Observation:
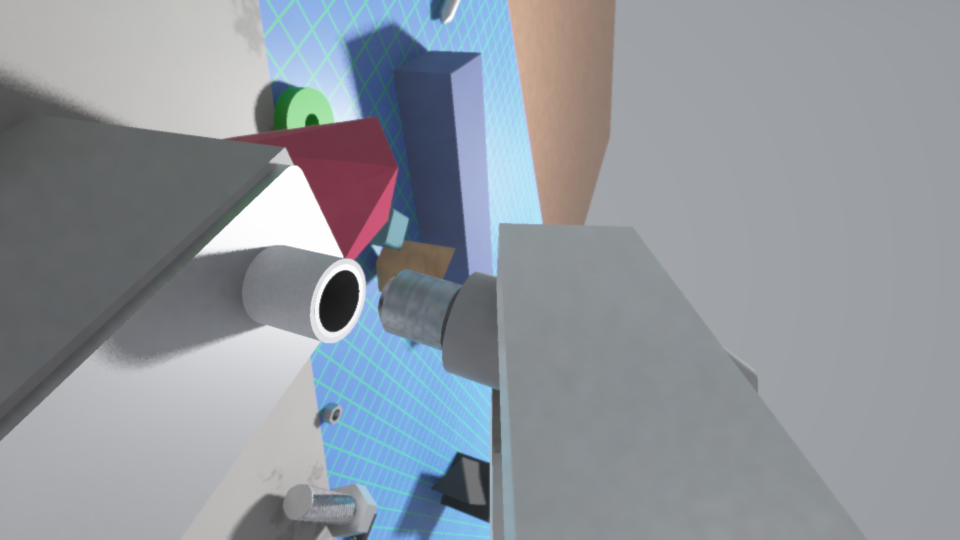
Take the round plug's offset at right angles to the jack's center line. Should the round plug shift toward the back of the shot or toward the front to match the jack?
Toward the back

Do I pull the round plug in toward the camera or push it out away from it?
Push it out away from the camera, 1.4 mm.

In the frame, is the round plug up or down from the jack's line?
It's up from the line in the frame.

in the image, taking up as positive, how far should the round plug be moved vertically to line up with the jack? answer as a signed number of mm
-2.6 mm

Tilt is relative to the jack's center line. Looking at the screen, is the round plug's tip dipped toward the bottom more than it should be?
No

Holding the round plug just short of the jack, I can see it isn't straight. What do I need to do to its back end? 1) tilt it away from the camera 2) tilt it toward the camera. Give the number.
2

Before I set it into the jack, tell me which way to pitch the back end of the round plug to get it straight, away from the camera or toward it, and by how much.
Toward the camera by 3°
